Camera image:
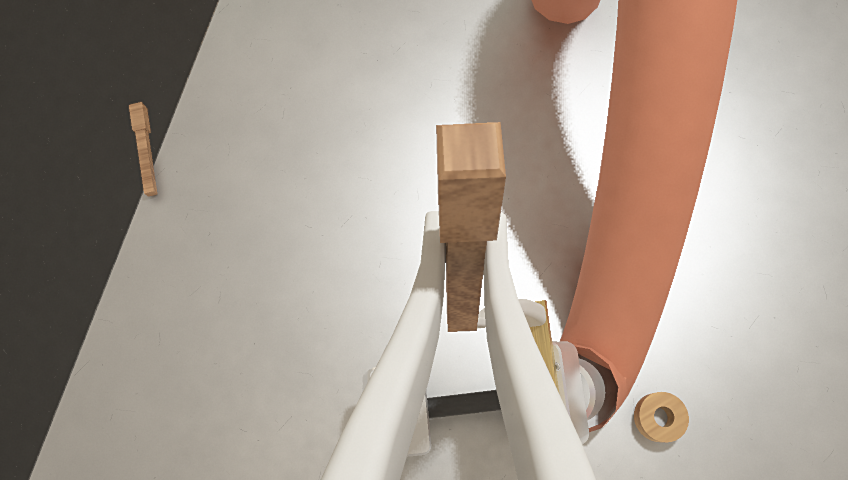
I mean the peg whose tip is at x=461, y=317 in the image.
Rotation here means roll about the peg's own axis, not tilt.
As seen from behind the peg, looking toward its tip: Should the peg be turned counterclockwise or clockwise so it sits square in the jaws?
clockwise
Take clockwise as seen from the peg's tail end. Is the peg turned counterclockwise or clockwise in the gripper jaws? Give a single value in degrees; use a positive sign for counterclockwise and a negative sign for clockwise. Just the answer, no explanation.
5
